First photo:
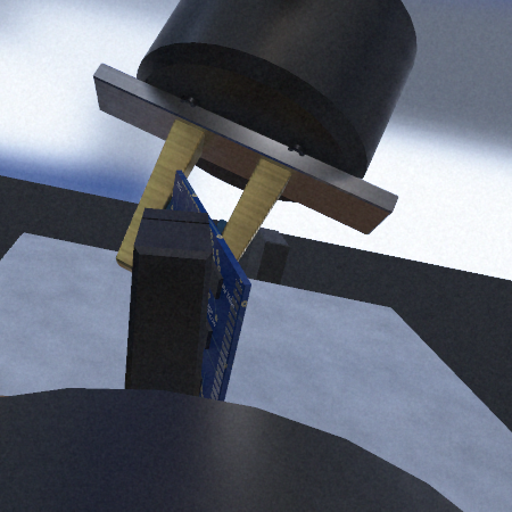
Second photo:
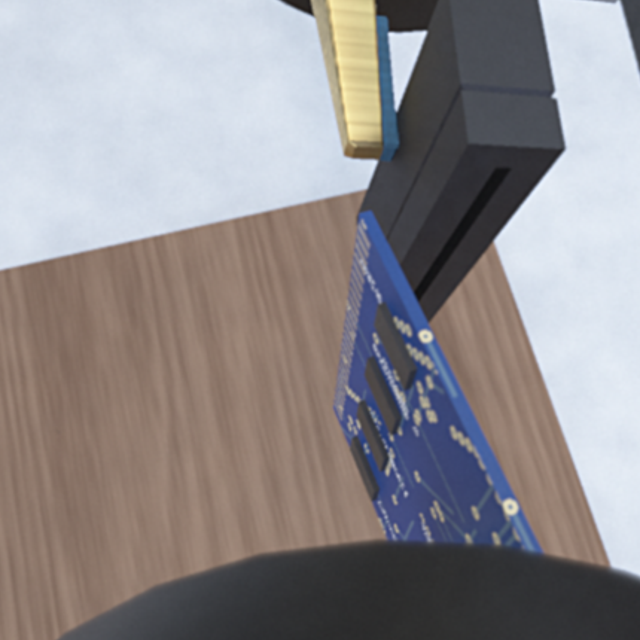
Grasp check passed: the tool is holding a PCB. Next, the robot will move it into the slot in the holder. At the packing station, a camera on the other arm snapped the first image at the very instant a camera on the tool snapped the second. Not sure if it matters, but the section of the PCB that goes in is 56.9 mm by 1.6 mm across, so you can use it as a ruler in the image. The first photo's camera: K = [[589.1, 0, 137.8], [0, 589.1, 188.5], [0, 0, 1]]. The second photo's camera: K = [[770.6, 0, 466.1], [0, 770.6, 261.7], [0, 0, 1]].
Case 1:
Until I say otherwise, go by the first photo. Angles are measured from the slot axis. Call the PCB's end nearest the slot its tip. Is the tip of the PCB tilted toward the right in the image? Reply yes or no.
yes
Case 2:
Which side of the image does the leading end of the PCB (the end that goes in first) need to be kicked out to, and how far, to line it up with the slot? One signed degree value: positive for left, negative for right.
14.8°
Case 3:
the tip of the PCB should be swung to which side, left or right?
left
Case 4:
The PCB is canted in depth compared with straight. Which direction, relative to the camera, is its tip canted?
Away from the camera
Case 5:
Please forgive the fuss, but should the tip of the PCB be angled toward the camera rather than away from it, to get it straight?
Yes
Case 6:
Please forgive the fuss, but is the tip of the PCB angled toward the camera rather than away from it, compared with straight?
No
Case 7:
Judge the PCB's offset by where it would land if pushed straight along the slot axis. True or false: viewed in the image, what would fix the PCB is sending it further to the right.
False
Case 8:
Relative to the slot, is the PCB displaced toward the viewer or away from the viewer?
Away from the viewer
